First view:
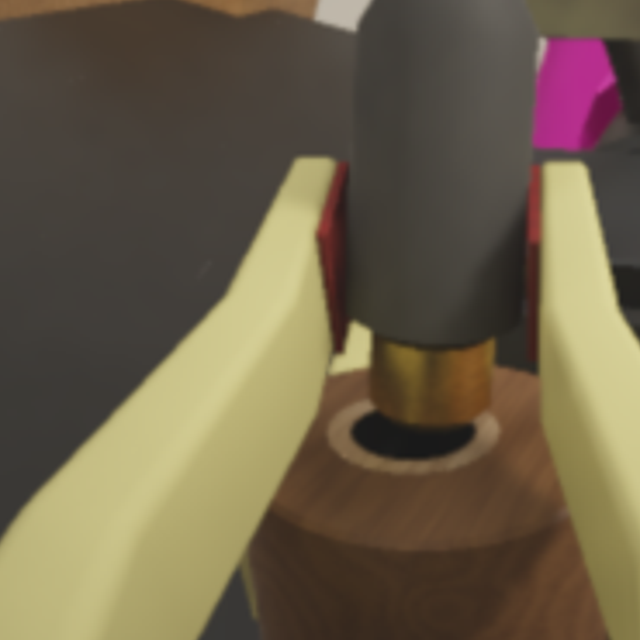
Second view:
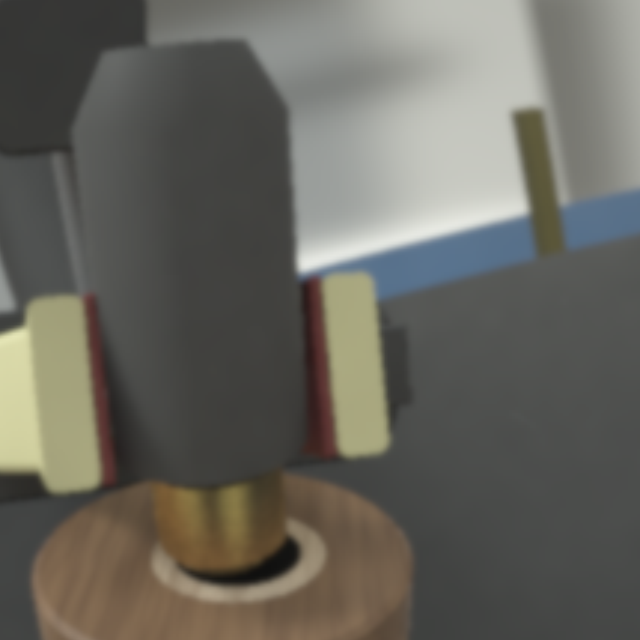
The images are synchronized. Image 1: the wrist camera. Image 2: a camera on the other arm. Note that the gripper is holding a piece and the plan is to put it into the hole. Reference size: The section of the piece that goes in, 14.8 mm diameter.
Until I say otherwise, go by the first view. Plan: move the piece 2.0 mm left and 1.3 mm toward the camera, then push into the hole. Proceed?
Not yet. Swing the piece's back end 4° left, pivoting on its tip. Then make that move, and push it straight in.
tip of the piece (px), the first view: [429, 413]
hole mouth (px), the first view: [413, 430]
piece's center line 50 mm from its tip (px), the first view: [449, 11]
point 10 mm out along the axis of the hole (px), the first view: [410, 359]
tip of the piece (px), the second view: [225, 548]
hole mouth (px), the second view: [238, 553]
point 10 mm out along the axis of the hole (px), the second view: [234, 476]
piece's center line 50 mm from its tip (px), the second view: [178, 97]
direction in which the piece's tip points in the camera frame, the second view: [0.05, 0.89, 0.45]
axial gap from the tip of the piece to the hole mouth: 1.8 mm
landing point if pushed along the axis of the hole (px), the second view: [225, 561]
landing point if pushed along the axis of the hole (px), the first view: [429, 425]

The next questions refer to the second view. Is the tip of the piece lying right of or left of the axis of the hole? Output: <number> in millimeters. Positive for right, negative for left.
-1.5

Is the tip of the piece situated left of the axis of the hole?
yes
